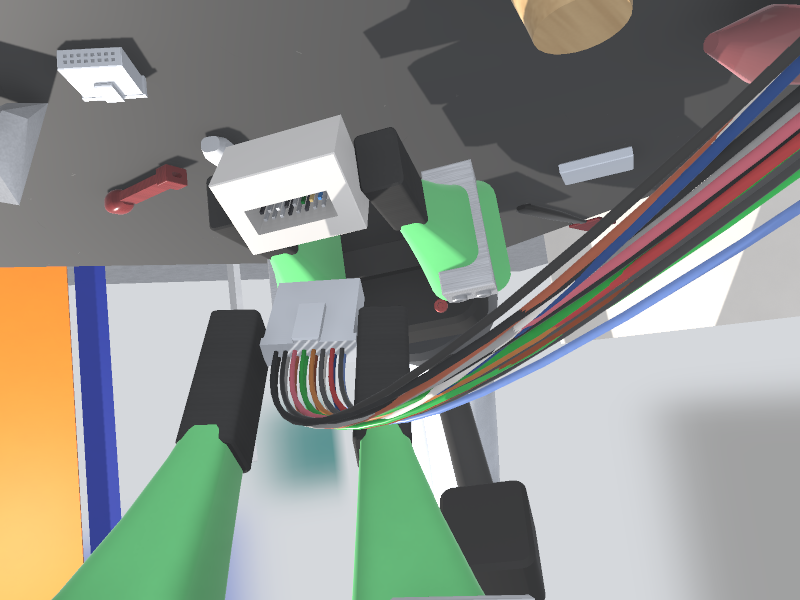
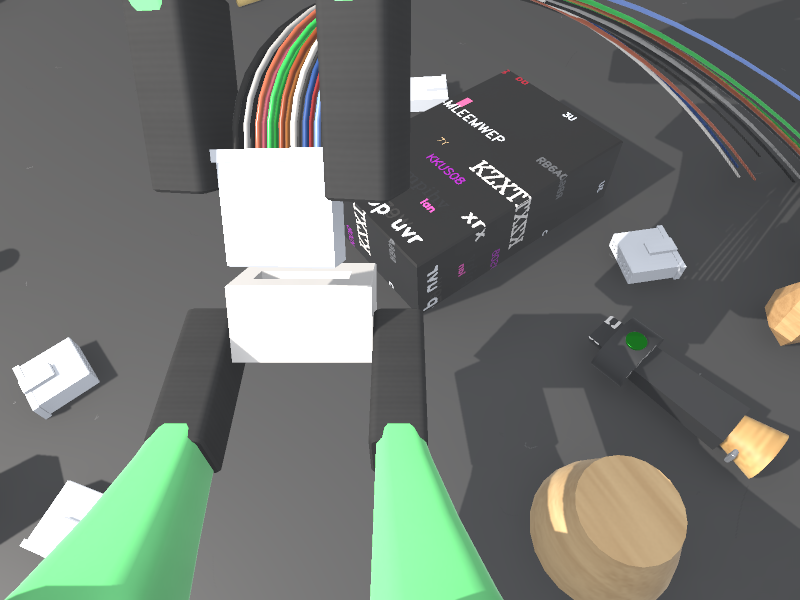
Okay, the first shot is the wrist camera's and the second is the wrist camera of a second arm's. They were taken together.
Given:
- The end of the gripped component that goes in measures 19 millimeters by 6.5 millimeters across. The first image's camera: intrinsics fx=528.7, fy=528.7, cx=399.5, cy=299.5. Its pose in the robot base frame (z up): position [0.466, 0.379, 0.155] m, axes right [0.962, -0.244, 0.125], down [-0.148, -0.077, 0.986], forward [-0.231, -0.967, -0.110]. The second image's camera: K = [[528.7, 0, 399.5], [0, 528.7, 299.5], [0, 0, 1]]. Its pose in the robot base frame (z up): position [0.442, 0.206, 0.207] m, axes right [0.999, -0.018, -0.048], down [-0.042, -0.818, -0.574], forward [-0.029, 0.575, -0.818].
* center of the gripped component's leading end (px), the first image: (322,289)
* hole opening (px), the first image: (291,213)
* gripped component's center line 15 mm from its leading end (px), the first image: (313,338)
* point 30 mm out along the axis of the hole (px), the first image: (266,314)
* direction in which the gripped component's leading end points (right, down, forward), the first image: [0.03, -0.71, 0.71]
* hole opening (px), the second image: (304,274)
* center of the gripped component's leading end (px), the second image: (287,264)
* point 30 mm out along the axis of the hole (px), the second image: (295,123)
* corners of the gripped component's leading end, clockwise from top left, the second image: (227,267), (244,259), (345,261), (335,269)
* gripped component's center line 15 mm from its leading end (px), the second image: (280,174)
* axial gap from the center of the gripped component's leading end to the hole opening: 6.4 mm
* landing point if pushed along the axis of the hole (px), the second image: (289,299)
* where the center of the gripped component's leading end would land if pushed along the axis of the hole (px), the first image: (325,271)
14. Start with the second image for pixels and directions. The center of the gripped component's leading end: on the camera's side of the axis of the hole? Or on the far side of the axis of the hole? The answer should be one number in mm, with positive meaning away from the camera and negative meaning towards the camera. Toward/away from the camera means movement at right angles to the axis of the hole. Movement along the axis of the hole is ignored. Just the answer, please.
-17.8
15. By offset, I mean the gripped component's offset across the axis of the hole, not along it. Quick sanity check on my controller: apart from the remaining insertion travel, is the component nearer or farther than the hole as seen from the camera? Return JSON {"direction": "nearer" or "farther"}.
{"direction": "nearer"}
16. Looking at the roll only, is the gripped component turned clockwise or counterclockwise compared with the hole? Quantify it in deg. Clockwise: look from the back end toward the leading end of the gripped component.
clockwise, 10 degrees
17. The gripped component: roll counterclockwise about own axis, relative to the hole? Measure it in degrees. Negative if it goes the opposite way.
-10
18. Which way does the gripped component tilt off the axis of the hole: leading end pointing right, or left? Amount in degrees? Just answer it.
right, 1 degree
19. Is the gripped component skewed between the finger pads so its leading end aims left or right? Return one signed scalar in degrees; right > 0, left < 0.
+2
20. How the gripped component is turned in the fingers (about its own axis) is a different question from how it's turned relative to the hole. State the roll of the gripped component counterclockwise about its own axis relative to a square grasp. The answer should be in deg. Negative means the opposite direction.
+5
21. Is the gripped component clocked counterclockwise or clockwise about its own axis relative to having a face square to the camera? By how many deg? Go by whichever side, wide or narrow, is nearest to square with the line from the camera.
clockwise, 22 degrees
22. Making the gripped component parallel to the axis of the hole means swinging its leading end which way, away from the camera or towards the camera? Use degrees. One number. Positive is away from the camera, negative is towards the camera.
+1
